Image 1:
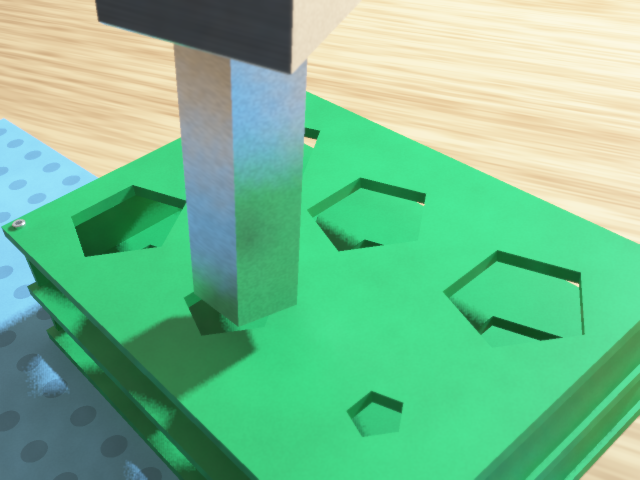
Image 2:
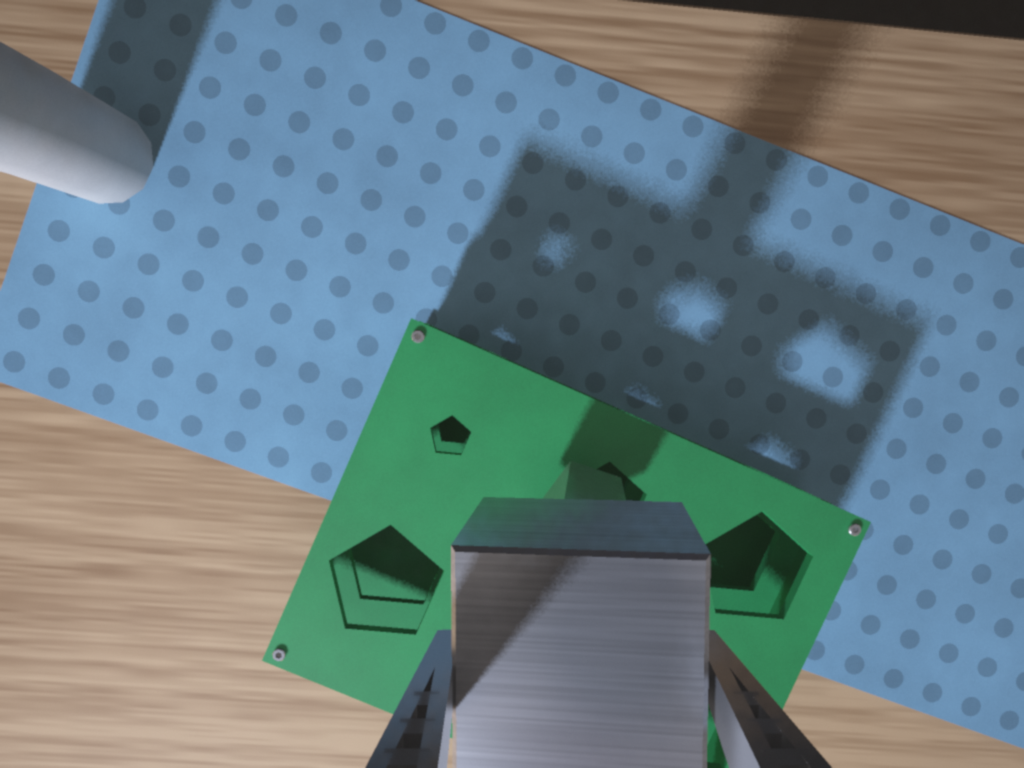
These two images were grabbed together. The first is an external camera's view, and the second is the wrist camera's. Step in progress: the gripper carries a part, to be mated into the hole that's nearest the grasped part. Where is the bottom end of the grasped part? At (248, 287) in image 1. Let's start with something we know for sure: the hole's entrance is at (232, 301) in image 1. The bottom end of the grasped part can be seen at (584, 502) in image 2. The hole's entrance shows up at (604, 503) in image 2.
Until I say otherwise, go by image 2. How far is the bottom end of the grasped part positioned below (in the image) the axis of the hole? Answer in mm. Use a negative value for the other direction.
-3.5
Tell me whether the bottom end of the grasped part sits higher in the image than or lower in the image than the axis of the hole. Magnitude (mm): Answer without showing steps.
Higher, 3.5 mm
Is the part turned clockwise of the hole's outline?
No.
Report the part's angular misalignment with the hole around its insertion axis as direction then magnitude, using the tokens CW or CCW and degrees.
CCW 24
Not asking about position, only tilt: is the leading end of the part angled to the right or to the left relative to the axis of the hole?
Right
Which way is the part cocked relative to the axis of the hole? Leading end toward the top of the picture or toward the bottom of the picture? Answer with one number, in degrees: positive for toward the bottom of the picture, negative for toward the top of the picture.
0
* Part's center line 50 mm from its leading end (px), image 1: (246, 160)
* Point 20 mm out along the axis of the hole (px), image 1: (222, 256)
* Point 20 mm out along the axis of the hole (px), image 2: (613, 516)
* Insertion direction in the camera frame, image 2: [-0.03, -0.06, 1.00]
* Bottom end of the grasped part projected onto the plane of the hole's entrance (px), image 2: (580, 495)
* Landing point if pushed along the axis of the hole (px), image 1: (253, 315)
